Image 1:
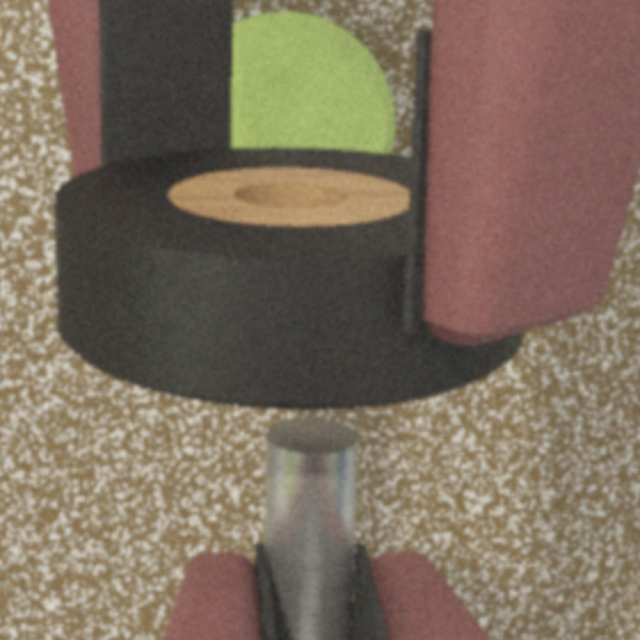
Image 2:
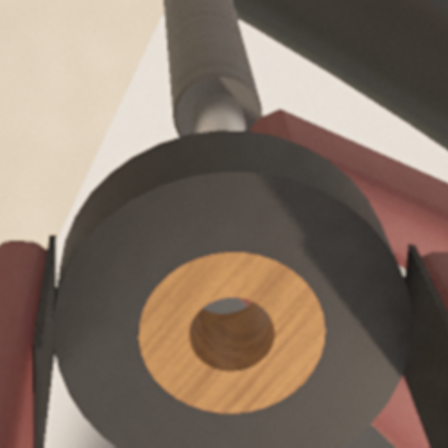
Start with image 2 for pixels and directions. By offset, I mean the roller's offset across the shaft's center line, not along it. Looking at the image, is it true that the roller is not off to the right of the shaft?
Yes
